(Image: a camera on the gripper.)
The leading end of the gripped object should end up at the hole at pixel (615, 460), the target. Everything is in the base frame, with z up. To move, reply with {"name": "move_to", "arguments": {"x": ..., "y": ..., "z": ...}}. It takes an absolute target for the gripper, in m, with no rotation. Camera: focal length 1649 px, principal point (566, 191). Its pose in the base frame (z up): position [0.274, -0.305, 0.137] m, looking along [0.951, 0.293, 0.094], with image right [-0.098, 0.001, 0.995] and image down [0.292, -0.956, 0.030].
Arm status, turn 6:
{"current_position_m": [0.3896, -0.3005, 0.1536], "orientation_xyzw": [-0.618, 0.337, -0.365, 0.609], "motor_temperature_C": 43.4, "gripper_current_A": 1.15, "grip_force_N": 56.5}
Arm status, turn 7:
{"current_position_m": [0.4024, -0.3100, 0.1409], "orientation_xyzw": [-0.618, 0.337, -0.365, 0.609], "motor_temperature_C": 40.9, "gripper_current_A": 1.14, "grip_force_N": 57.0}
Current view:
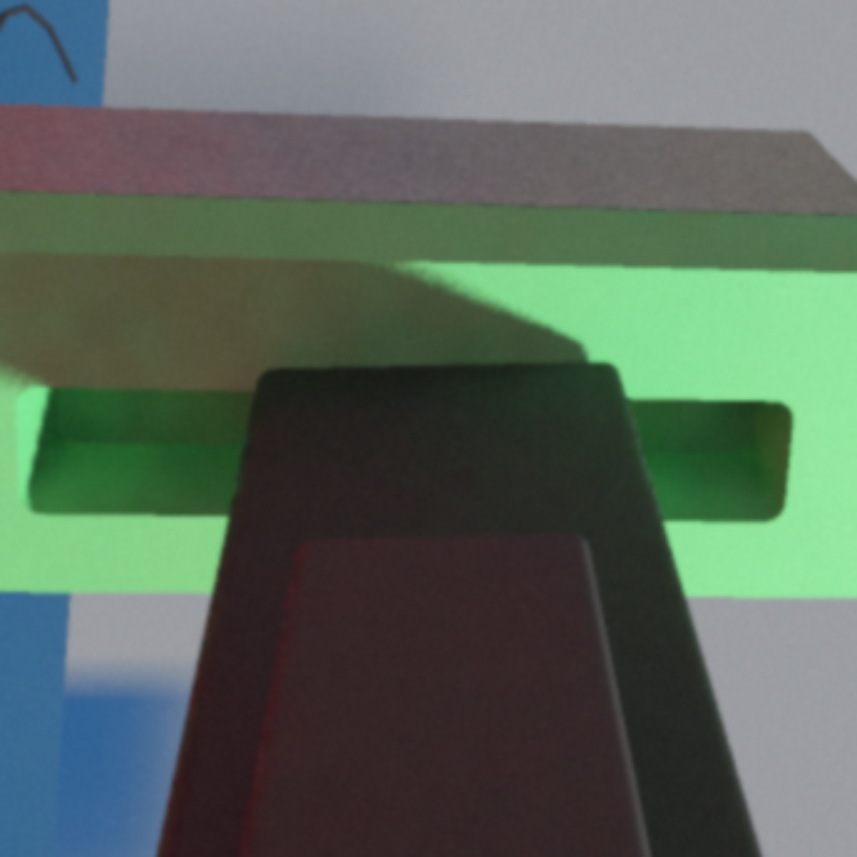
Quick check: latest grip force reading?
57.0 N

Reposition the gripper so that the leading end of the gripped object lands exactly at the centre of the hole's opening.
{"name": "move_to", "arguments": {"x": 0.4065, "y": -0.3131, "z": 0.1600}}

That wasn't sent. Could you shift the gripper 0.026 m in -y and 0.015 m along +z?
{"name": "move_to", "arguments": {"x": 0.4024, "y": -0.3360, "z": 0.1559}}
